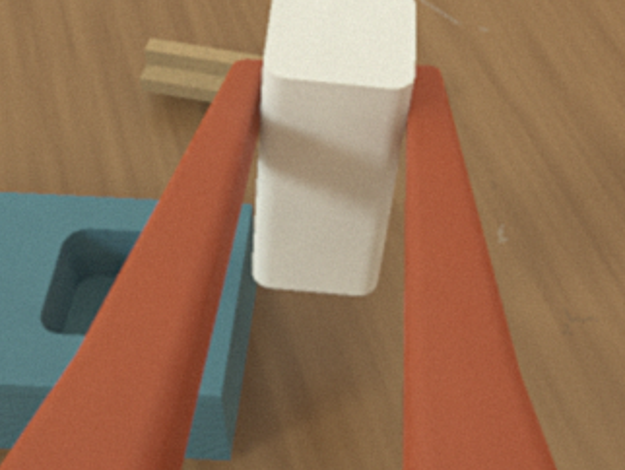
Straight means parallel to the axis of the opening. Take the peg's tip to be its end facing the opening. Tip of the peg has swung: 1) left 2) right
1
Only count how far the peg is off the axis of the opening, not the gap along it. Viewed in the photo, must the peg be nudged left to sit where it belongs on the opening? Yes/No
Yes
